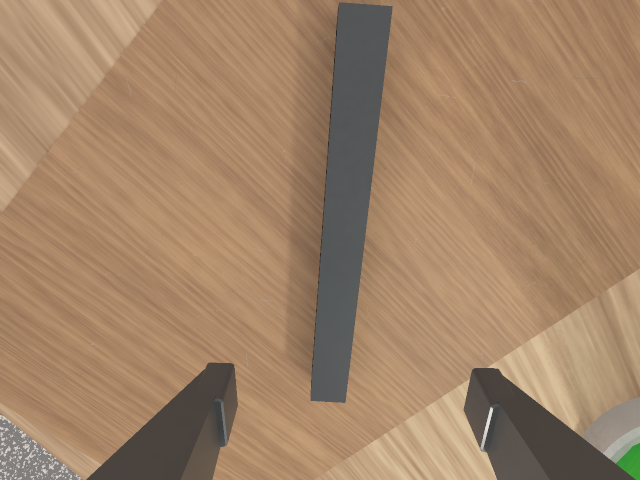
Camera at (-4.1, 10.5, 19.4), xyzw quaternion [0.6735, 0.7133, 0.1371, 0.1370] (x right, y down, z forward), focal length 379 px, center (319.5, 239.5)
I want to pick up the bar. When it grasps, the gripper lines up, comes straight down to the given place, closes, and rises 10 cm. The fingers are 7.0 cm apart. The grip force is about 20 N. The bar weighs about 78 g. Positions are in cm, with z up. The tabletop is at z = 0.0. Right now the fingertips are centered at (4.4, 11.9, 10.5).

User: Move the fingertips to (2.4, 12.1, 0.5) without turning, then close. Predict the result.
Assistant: It's held firmly, and lifts cleanly.

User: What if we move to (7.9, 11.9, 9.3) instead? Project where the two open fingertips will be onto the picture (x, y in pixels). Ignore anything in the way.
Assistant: (246, 435) and (436, 439)
